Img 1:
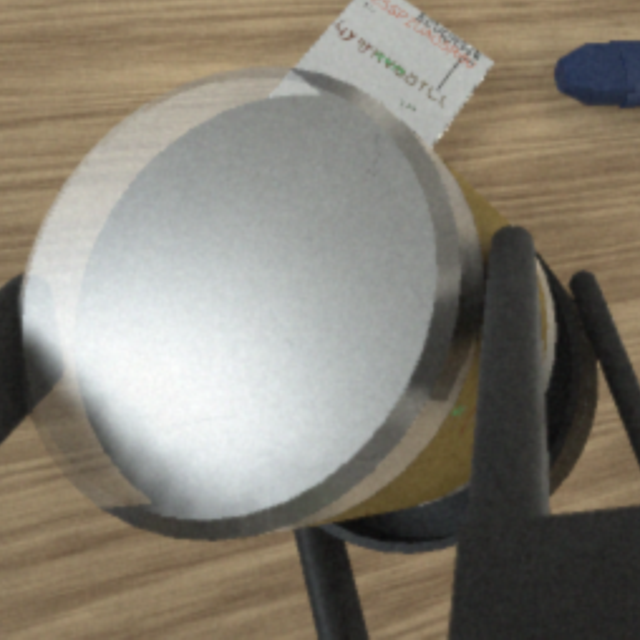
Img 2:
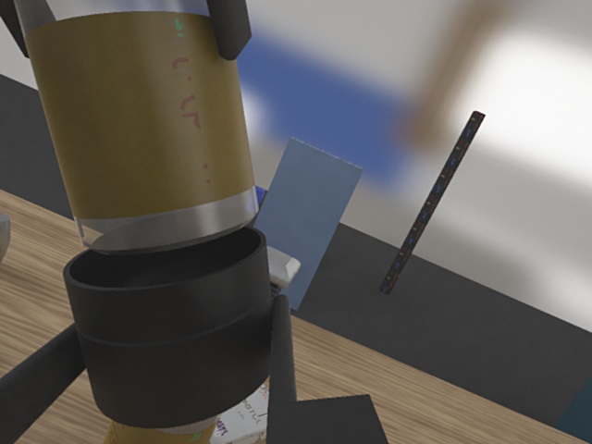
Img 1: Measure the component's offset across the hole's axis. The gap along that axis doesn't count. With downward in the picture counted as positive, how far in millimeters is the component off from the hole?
-4.2 mm

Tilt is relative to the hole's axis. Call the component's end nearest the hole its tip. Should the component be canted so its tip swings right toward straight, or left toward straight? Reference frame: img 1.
Left
